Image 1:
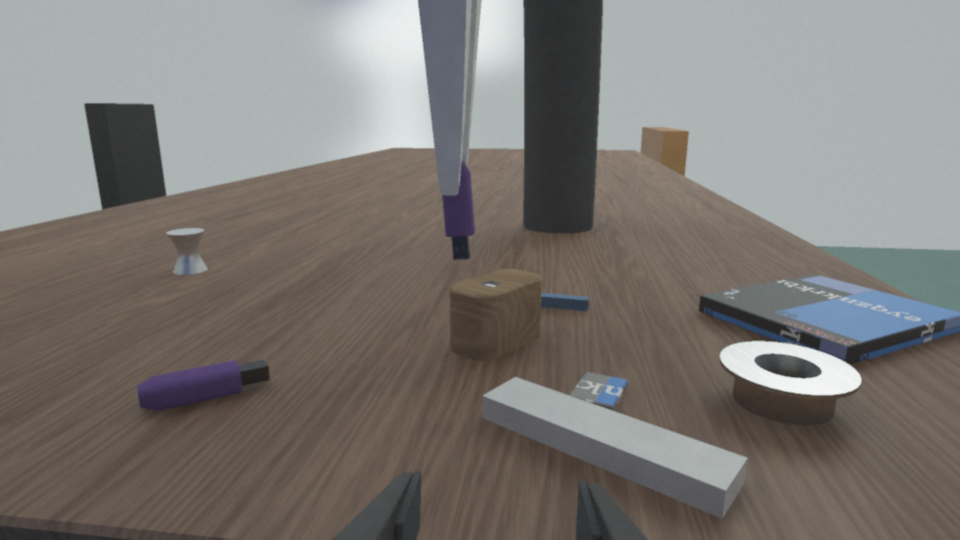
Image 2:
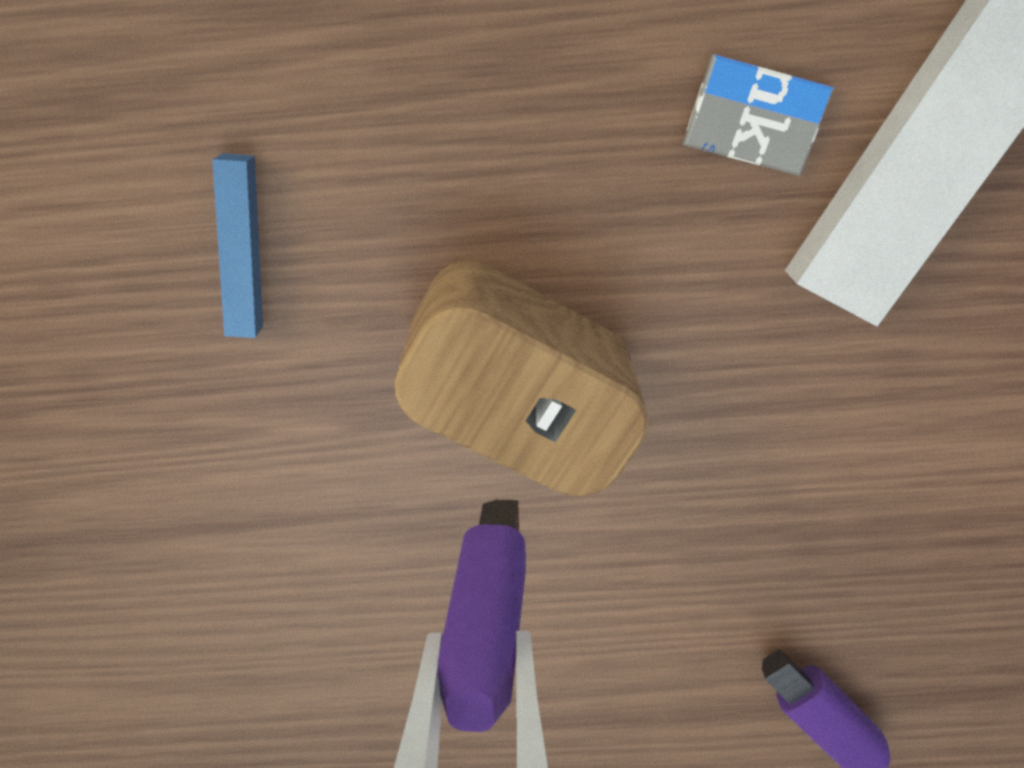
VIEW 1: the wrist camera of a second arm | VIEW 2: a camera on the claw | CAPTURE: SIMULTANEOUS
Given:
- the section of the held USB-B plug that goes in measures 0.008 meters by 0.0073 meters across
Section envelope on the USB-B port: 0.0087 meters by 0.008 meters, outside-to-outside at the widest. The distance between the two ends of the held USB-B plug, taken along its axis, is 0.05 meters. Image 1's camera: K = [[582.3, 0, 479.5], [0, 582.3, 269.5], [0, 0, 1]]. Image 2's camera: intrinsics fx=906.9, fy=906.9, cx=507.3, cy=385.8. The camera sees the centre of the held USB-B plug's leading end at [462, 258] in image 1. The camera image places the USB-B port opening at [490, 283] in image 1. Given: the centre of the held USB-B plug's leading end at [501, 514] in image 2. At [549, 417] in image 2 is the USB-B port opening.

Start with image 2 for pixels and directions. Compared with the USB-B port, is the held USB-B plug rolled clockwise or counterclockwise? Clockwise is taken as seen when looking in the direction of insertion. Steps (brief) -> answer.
Across its tip, its midline runs from [483, 513] to [519, 514]
Matched to the USB-B port, that would run from [485, 506] to [516, 522]
So it's rolled about 31° counterclockwise
Final answer: Counterclockwise
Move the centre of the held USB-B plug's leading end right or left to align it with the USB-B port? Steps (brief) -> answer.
Tip at [501, 514], USB-B port at [549, 417]
Gap along the axis ≈ 9.7 mm
Pushed straight in, it lands at [501, 489]
Its miss has a component of 49.5 px left
Scale that way ≈ 4.79 px/mm
Offset = 49.5 / 4.79 = 10.3 mm
Final answer: Right
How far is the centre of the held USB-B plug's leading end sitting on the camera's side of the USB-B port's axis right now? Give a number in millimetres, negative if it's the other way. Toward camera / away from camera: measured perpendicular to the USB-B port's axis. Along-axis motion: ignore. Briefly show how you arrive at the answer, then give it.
Image 2: tip at [501, 514], USB-B port at [549, 417]
Image 1: tip at [462, 258], USB-B port at [490, 283]
Let g be the gap along the axis, d the offset away from image 2's camera, and s the offset to the right in image 2
s ≈ -10.3 mm
In image 2 it looks 18.7 mm out along the axis: 0.45 g + 0.89 d + 0.06 s = 18.7
In image 1 it looks 13.0 mm out along the axis: 0.96 g + 0.05 d - 0.28 s = 13.0
Solving: g = 9.7 mm, d = 16.8 mm
Final answer: -16.8
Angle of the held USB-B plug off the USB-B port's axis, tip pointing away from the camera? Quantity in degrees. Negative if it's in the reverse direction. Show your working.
If it were straight, the held USB-B plug would be seen about 33° from end-on
It's seen about 39° from end-on
Its back end leans 39 - 33 = 6° away from the camera, so its tip points toward the camera
Final answer: -6
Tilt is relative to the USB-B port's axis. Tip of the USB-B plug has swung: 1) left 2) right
2
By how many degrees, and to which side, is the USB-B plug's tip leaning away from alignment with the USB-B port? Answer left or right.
5 degrees, right
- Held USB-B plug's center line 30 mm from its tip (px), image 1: [457, 200]
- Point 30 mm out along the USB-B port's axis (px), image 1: [491, 224]
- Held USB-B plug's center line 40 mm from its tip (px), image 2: [477, 665]
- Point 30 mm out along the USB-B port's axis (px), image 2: [555, 494]
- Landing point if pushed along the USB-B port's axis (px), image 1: [462, 276]
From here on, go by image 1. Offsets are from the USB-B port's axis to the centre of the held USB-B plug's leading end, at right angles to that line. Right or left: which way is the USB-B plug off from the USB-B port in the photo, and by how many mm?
Left, 14.5 mm
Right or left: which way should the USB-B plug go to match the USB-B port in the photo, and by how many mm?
Right, 14.5 mm
